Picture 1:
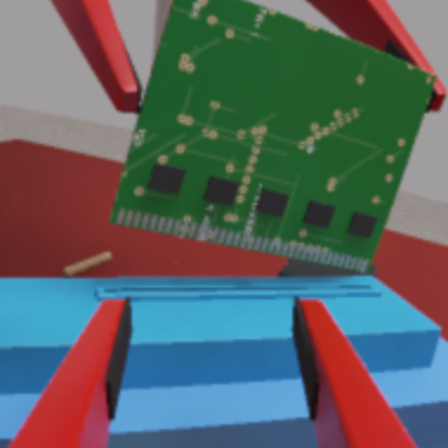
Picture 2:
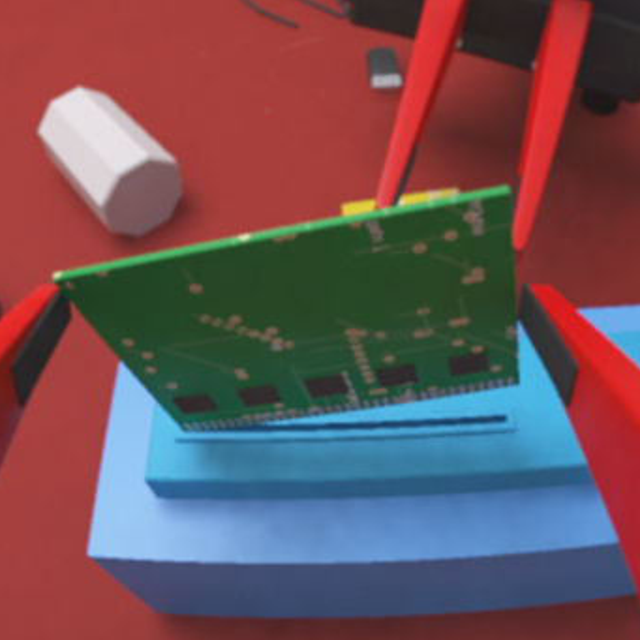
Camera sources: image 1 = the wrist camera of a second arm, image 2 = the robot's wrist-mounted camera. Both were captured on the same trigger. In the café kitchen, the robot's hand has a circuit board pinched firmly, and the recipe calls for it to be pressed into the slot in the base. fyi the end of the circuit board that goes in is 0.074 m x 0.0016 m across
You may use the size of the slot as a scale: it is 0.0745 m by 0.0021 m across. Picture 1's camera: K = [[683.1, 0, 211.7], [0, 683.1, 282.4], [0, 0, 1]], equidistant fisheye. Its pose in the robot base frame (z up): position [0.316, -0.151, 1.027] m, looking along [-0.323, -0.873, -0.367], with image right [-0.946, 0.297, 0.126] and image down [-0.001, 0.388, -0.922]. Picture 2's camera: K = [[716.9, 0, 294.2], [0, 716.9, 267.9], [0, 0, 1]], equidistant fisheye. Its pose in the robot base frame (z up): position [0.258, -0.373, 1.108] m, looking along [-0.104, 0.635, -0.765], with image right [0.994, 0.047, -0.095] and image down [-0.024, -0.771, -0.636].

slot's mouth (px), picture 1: (248, 288)
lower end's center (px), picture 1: (250, 249)
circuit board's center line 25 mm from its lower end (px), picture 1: (281, 154)
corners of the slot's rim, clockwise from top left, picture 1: (107, 288), (366, 285), (370, 288), (108, 291)
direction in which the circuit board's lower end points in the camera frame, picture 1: [-0.29, 0.91, 0.29]
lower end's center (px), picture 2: (345, 409)
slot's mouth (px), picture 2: (344, 426)
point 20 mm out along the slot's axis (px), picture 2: (340, 381)
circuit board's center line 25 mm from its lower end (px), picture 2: (316, 348)
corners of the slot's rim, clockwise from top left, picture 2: (187, 424), (502, 414), (503, 422), (187, 432)
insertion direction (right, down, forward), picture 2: [0.10, 0.64, 0.77]
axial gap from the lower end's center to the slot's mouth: 10.1 mm
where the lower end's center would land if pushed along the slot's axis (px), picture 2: (347, 430)
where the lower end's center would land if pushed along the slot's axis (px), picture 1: (244, 286)
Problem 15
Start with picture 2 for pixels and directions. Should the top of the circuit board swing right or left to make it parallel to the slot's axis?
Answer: right
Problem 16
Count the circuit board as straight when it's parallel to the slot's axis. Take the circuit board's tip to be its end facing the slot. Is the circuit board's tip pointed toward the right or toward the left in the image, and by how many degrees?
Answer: Toward the right, 10°
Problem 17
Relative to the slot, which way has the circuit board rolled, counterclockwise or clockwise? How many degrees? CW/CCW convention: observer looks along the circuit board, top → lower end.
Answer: 1° counterclockwise
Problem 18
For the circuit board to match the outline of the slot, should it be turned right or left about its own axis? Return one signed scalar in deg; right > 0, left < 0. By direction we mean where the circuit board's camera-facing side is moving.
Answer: -1
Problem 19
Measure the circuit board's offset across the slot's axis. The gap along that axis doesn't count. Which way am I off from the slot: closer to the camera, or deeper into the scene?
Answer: Closer to the camera.
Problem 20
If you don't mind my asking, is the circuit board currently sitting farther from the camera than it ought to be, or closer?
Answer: closer
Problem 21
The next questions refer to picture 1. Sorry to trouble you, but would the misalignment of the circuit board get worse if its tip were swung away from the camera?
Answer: No
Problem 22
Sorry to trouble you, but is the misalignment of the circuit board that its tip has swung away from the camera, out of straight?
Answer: No
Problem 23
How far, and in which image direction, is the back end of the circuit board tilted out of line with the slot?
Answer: 9° to the right
